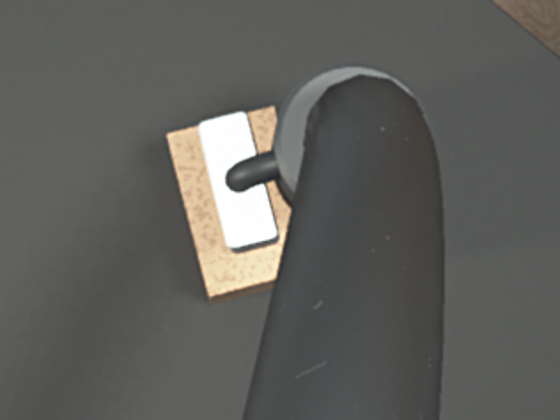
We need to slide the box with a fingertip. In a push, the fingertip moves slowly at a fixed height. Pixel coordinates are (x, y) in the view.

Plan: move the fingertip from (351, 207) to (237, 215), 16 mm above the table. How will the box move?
It slides along with almost no turn.
